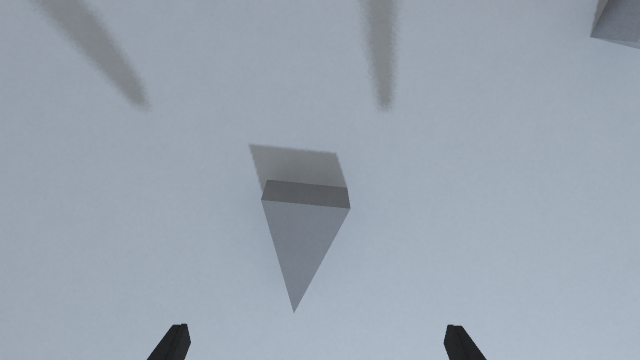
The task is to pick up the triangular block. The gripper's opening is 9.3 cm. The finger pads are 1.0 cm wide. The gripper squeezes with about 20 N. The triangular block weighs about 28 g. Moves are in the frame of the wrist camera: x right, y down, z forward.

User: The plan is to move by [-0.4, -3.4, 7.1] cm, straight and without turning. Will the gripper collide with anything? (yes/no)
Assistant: yes

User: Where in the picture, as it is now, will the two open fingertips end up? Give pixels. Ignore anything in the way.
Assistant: [229, 218] and [394, 218]

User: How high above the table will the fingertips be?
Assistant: -0.7 cm

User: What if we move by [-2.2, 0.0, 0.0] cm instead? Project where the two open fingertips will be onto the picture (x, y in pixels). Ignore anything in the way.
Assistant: [128, 332] and [383, 333]

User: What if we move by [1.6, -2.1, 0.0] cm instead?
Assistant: [232, 275] and [488, 276]

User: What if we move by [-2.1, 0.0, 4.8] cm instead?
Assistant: [183, 291] and [369, 292]
